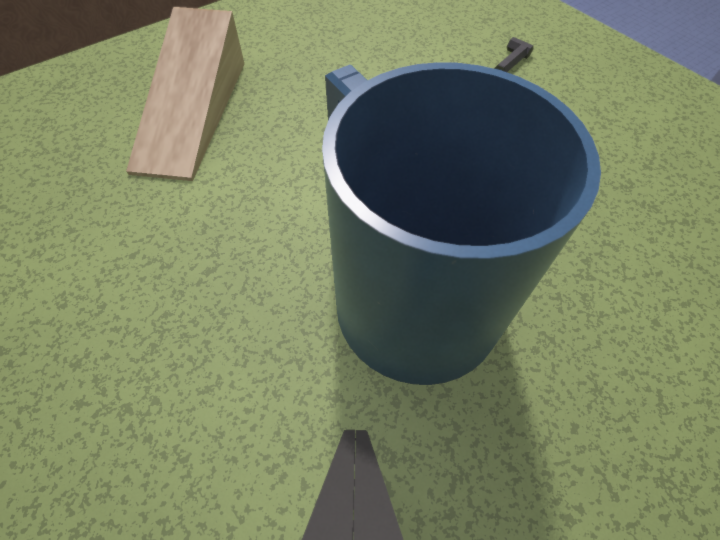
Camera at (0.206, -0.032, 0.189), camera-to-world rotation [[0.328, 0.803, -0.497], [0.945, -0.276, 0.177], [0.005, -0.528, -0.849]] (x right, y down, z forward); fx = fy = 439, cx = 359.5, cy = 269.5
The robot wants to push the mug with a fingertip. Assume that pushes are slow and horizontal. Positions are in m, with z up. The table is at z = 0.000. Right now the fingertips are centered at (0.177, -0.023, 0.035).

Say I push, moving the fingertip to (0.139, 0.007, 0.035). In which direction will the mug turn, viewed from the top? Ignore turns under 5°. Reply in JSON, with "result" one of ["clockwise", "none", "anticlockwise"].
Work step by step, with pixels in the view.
The push goes from (355, 433) to (397, 312).
In the view, it goes mostly up.
The center of mass is at (421, 243). Projected to the push's height, it's at (418, 255).
The push's line passes through the center of mass.
Pushing up, through the center of mass, slides it with almost no turn.
Answer: {"result": "none"}
